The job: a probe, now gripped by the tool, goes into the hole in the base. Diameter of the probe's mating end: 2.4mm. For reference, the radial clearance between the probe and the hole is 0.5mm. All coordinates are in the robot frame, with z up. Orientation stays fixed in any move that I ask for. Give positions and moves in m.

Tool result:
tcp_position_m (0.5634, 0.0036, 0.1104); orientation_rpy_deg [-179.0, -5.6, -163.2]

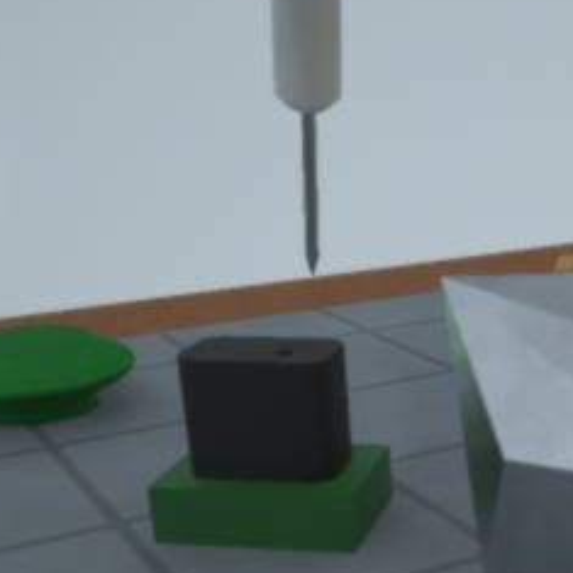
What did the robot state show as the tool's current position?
(0.5634, 0.0036, 0.1104)
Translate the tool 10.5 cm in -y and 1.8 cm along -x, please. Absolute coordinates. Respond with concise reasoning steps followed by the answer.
Now at (0.5634, 0.0036, 0.1104)
Move by (-0.0180, -0.1050, 0.0000)
x: 0.5634 - 0.0180 = 0.5454
y: 0.0036 - 0.1050 = -0.1014
z: 0.1104 + 0.0000 = 0.1104
=> (0.5454, -0.1014, 0.1104)
